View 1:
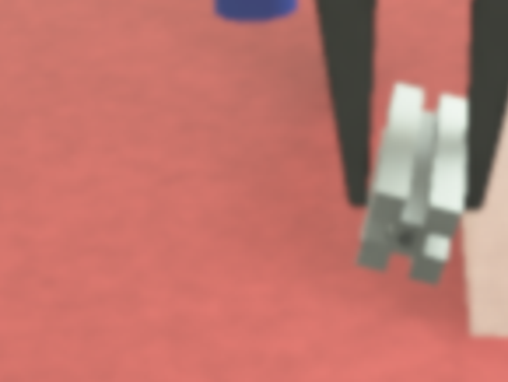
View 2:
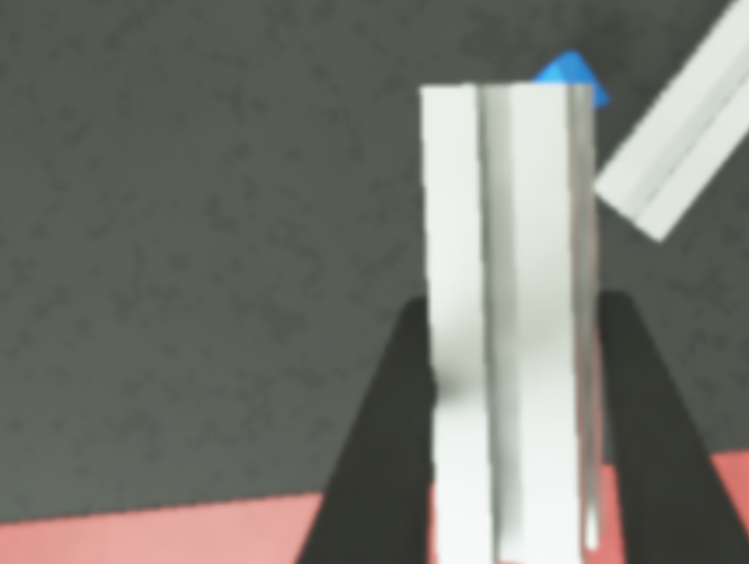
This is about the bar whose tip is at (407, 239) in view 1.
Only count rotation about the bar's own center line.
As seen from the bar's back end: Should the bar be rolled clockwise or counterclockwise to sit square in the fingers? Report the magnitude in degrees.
Clockwise, 14 degrees

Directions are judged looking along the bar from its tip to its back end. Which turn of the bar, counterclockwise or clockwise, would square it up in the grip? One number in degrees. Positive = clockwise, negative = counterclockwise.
-14

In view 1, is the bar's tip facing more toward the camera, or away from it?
Toward

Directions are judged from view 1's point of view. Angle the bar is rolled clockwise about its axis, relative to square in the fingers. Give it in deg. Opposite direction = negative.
14
